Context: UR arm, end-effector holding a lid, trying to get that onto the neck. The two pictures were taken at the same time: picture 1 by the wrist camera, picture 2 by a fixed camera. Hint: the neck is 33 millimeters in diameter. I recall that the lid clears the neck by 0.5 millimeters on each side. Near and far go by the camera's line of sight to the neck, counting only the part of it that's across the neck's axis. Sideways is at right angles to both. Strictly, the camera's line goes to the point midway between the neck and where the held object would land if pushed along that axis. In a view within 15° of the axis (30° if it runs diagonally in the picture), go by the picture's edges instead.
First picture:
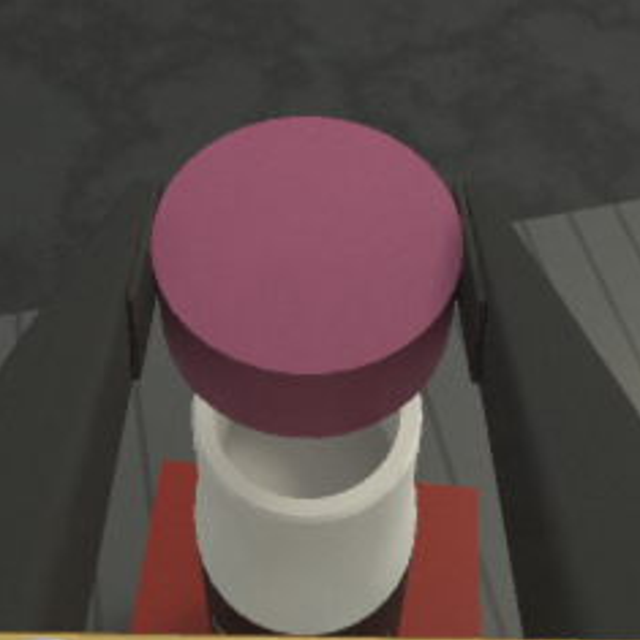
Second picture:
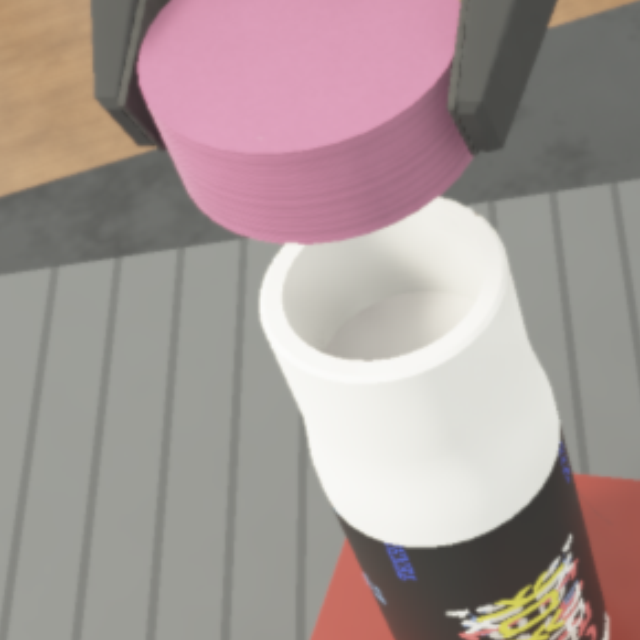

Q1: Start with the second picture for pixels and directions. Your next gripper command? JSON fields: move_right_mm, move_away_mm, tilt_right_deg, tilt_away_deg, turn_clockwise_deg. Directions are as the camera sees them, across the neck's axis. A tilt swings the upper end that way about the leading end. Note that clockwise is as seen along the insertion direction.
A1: {"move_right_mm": -0.3, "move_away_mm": -0.2, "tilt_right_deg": 0, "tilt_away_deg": 0, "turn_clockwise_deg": 0}
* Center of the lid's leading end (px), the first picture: (306, 302)
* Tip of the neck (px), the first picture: (306, 405)
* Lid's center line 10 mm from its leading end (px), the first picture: (306, 256)
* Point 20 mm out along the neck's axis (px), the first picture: (307, 330)
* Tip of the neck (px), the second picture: (383, 280)
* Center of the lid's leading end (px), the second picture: (334, 132)
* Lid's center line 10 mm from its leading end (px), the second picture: (312, 70)
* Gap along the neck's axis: 27.3 mm
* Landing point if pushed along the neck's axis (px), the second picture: (385, 278)
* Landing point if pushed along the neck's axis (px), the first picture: (305, 407)
